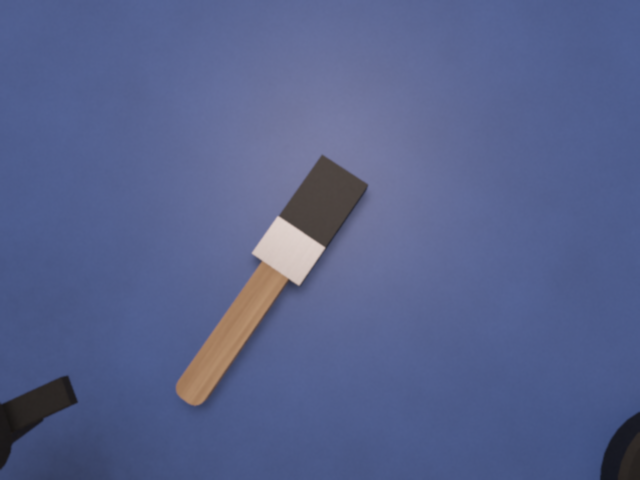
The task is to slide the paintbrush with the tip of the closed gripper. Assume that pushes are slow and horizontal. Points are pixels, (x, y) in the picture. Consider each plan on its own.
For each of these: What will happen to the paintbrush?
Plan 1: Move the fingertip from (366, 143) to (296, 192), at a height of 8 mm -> It slides, and turns counterclockwise by about 10° (seen from above).
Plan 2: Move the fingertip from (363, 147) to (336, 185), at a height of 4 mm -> It slides along with almost no turn.
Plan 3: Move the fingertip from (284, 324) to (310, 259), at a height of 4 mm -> It slides, and turns counterclockwise by about 10° (seen from above).
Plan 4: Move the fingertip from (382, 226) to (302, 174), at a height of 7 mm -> It slides, and turns counterclockwise by about 25° (seen from above).
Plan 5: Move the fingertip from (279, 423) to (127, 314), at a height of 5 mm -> It slides, and turns clockwise by about 35° (seen from above).
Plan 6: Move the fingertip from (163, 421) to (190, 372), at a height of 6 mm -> It slides along with almost no turn.
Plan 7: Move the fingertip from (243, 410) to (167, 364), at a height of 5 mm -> It slides, and turns clockwise by about 15° (seen from above).
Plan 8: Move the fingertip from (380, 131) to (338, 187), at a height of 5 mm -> It slides along with almost no turn.
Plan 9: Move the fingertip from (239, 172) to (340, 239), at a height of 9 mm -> It slides, and turns clockwise by about 25° (seen from above).
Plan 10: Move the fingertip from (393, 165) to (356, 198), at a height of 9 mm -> It slides along with almost no turn.
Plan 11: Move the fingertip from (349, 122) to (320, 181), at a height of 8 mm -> It slides along with almost no turn.
